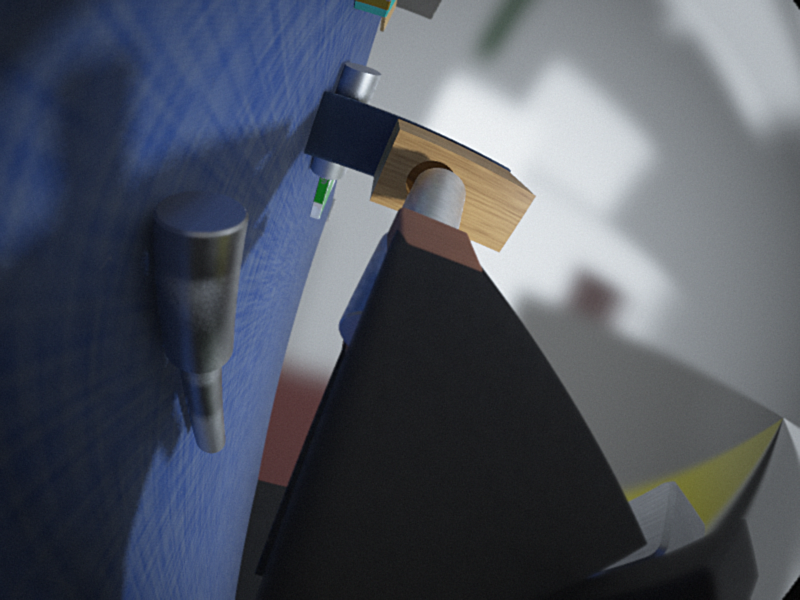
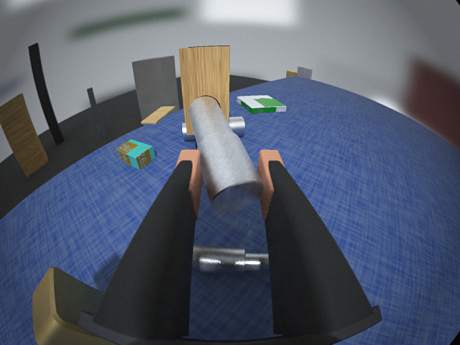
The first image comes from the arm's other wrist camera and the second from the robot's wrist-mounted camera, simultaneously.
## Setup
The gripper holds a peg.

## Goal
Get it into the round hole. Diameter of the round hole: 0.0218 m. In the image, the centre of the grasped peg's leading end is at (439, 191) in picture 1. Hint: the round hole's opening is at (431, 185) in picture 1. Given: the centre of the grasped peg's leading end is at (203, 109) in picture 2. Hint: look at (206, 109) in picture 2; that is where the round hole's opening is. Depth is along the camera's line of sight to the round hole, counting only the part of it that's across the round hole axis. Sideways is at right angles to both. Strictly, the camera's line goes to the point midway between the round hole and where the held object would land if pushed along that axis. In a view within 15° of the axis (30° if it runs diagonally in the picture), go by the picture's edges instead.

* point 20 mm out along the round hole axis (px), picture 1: (437, 202)
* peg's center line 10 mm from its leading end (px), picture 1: (435, 204)
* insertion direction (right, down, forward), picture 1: [0.00, -0.63, 0.78]
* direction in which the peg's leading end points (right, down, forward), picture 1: [0.29, -0.73, 0.62]
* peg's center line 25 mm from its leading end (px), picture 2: (212, 130)
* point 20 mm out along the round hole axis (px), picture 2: (203, 119)
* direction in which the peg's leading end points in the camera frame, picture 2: [-0.28, -0.74, 0.61]
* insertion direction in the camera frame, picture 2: [0.00, -0.63, 0.78]
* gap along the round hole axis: 7.3 mm
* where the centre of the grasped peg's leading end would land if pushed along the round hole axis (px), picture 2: (204, 106)
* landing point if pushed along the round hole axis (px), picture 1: (437, 185)

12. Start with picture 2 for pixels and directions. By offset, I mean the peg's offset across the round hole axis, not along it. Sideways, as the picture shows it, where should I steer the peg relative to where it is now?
Further right

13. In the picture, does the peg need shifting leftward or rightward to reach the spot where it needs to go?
It needs shifting rightward.

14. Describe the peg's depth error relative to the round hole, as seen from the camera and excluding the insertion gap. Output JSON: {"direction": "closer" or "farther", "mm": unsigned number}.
{"direction": "closer", "mm": 2.0}

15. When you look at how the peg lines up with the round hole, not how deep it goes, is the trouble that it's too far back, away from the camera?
No

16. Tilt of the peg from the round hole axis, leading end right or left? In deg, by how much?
19 degrees left

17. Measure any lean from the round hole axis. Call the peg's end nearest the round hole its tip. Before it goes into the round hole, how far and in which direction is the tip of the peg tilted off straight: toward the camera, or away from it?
6° toward the camera

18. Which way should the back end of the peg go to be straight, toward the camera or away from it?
Toward the camera, by 6°.
